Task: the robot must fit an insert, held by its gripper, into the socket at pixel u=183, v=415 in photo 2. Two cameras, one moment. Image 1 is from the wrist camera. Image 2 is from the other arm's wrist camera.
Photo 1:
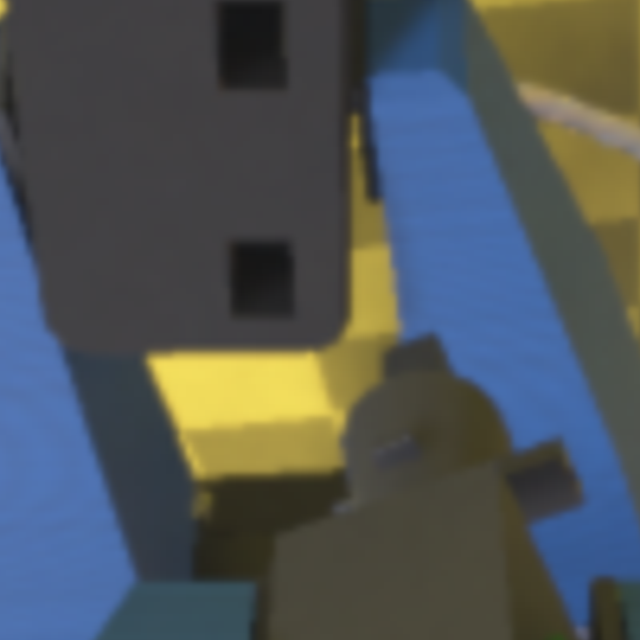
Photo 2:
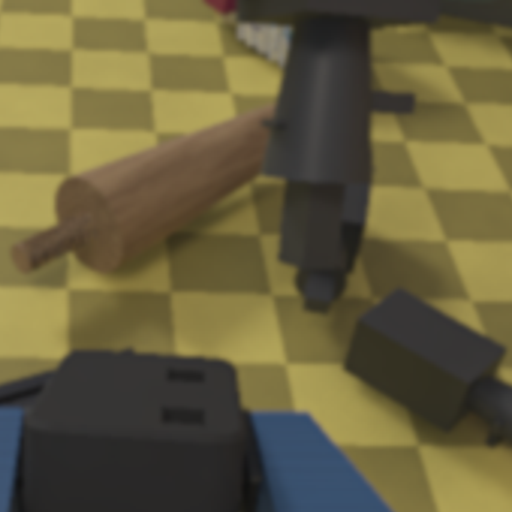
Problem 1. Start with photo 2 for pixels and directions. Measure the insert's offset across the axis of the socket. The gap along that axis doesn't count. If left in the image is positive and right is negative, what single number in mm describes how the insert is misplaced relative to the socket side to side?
-12.9 mm

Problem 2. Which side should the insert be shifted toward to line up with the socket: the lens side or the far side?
the lens side

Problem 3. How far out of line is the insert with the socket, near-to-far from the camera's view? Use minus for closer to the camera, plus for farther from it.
+3.8 mm
